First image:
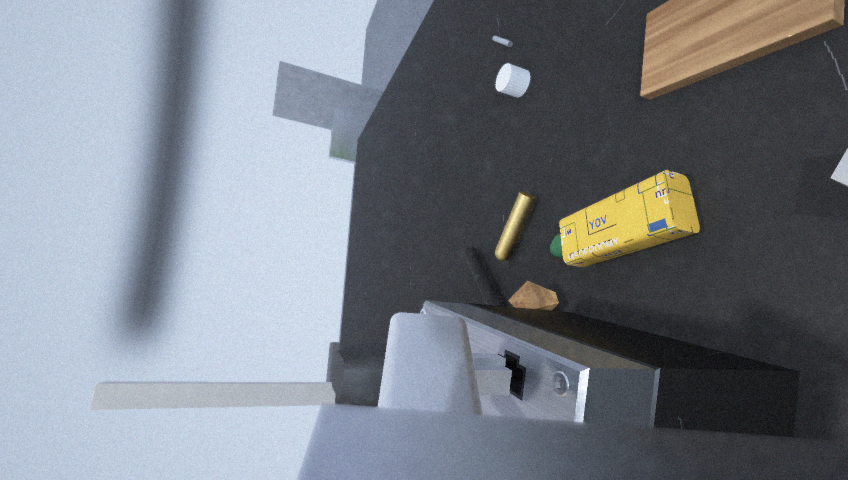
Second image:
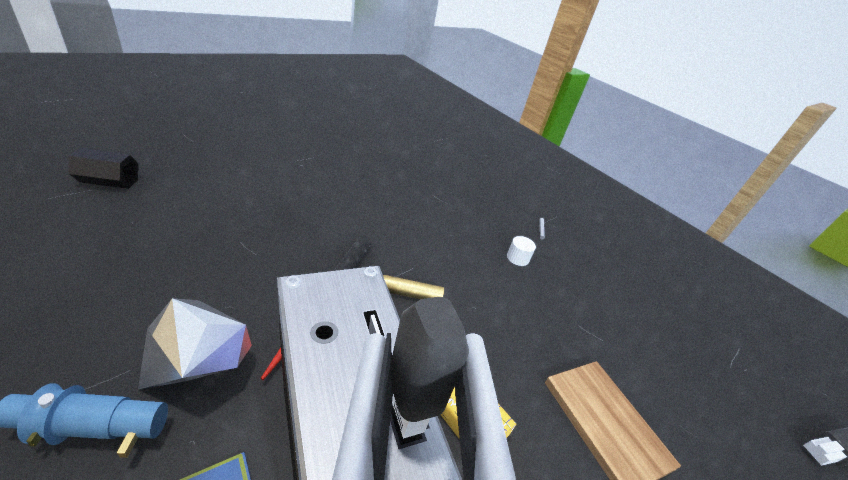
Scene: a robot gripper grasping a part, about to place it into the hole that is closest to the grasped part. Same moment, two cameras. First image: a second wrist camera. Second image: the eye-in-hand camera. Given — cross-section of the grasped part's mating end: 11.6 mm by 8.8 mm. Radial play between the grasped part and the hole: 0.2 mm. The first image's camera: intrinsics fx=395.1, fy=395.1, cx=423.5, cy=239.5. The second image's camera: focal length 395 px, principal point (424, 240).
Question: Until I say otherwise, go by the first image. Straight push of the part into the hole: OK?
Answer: Yes. It's lined up and straight, so slide it straight in.
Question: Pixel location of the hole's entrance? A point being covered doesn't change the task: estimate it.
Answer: (509, 375)
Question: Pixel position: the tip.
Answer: (499, 375)
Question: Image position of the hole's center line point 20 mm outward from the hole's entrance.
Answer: (447, 375)
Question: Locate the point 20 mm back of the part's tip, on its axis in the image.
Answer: (435, 374)
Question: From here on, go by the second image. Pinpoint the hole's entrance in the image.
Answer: (405, 422)
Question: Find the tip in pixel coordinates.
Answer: (407, 416)
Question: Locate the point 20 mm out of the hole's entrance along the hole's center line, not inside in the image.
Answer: (416, 387)
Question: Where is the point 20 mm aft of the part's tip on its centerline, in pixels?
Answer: (419, 380)
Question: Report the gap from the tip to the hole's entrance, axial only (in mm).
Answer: 3.5
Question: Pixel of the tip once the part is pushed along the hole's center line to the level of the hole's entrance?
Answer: (405, 422)
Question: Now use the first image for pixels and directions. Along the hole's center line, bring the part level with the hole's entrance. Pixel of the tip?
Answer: (509, 375)
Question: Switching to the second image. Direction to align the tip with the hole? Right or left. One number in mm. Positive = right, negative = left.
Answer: -0.1
